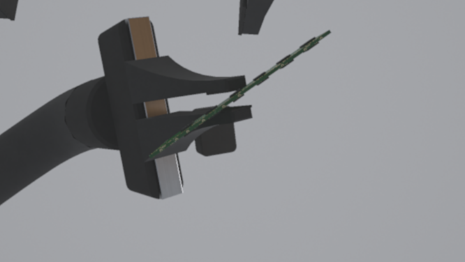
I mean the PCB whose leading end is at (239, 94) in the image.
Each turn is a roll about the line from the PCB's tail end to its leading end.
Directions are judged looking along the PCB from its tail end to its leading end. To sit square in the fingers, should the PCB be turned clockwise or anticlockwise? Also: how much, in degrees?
24° anticlockwise
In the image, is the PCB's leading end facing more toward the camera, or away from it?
Toward
